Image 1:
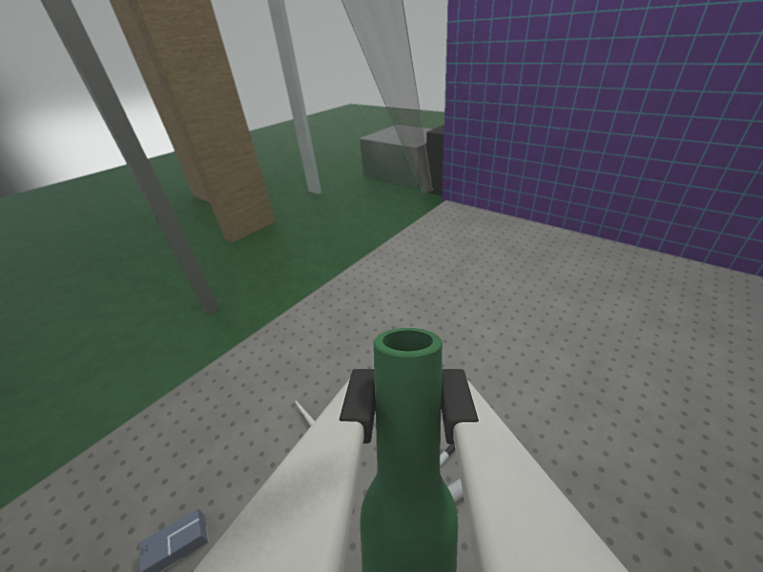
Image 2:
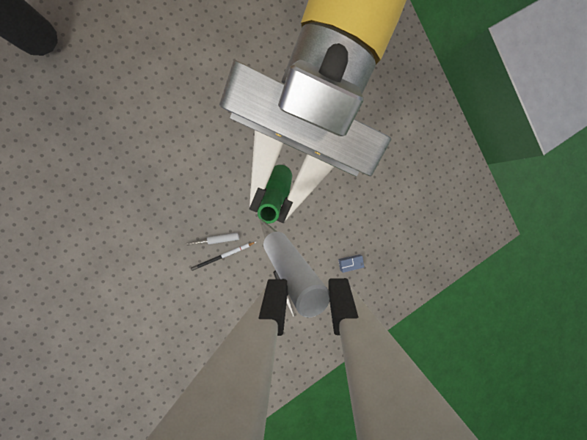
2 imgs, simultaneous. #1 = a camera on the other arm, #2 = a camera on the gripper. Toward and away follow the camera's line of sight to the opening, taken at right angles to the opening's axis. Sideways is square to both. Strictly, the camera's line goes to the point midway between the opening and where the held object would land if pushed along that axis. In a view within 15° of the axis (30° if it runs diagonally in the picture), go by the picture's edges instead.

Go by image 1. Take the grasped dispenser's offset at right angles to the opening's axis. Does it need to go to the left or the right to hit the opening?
left
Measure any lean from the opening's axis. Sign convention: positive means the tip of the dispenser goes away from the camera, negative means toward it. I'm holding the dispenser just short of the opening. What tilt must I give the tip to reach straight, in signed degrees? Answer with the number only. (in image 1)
-14
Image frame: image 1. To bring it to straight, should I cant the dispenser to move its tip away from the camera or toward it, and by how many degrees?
Tip toward the camera, 14°
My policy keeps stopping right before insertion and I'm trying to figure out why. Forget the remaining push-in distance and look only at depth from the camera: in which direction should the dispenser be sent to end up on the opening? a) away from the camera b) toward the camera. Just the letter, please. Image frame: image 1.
a
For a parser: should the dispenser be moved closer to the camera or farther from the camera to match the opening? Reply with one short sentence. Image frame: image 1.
It should be moved farther from the camera.
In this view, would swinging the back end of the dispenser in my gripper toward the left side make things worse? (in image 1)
Yes
